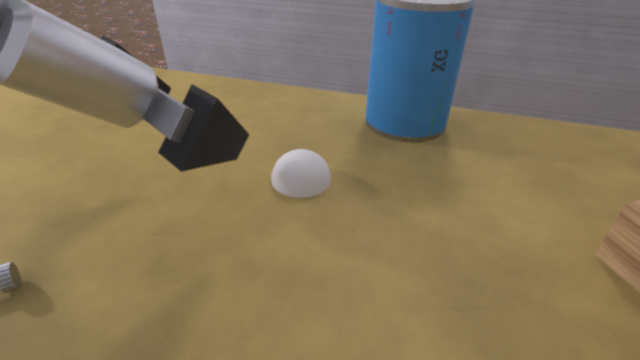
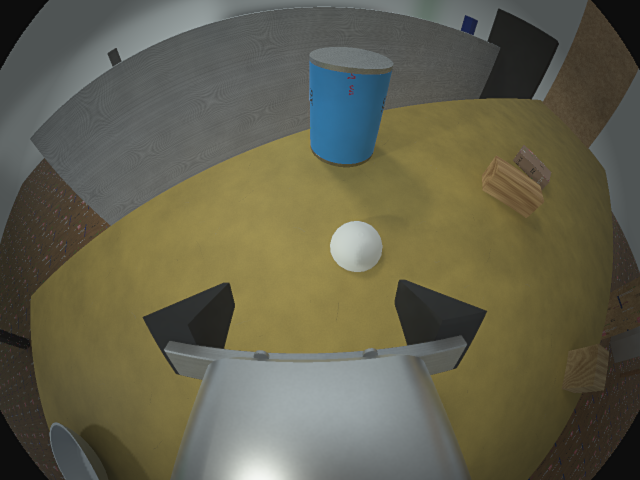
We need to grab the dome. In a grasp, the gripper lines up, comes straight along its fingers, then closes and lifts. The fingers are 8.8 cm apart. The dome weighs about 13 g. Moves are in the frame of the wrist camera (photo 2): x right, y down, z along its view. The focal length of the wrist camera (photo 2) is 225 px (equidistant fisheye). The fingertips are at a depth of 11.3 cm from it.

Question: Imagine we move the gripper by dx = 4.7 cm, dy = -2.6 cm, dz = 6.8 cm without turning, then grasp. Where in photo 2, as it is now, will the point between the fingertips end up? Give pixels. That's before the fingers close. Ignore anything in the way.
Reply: [373, 242]

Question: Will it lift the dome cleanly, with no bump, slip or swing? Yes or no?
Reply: Yes
